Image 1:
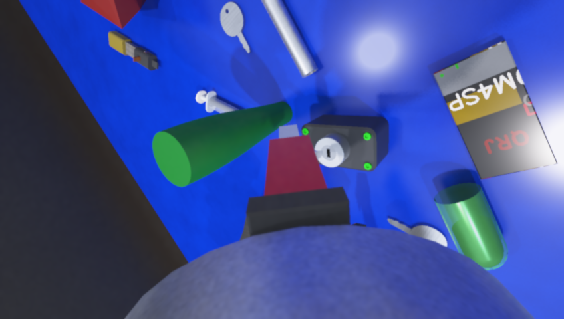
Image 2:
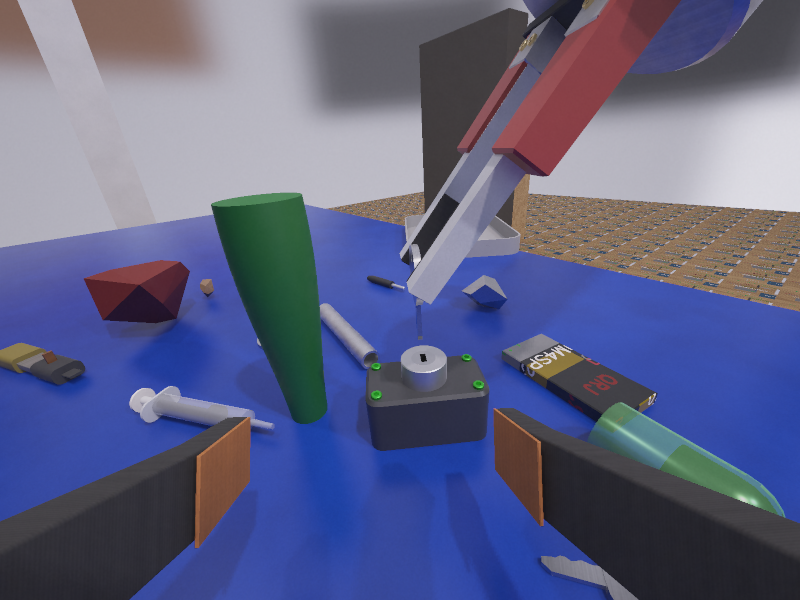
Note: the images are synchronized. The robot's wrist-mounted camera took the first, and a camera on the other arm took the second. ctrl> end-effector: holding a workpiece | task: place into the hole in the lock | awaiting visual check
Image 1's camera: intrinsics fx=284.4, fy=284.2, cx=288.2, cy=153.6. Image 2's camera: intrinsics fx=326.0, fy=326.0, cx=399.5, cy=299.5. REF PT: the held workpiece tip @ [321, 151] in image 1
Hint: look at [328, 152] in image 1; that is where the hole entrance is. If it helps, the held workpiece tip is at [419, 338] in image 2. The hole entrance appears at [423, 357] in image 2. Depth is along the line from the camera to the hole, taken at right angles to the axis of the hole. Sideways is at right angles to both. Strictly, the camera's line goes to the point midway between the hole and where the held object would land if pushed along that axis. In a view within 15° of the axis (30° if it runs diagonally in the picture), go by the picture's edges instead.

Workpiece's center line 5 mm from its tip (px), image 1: [317, 153]
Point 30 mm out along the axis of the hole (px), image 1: [306, 169]
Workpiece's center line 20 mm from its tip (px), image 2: [417, 301]
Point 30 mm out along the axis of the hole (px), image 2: [421, 303]
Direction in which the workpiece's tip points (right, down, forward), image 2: [0.08, 0.93, 0.36]
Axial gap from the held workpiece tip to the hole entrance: 8.7 mm
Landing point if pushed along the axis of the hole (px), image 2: [420, 353]
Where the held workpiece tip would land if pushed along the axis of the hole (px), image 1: [326, 147]
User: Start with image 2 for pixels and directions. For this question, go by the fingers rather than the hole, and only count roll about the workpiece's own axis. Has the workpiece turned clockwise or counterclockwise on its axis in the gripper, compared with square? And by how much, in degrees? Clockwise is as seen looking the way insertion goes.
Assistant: Hard to tell from this view: probably between 17.0° clockwise and 13.0° counterclockwise. A closer look or another angle would help.
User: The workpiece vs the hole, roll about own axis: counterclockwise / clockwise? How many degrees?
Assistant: Can't tell exactly from this view: probably between 24.0° clockwise and 6.0° counterclockwise. I'd look again from closer, or from another side.
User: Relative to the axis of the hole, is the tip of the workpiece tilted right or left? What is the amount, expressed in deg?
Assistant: 0.8° right
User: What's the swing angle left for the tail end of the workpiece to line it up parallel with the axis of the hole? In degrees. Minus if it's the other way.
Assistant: -0.8
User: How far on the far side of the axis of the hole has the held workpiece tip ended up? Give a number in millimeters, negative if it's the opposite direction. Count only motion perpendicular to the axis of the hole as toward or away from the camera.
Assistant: 3.9
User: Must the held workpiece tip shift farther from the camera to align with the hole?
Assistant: No
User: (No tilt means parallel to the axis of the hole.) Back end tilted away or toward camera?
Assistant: away
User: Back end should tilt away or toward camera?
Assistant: toward
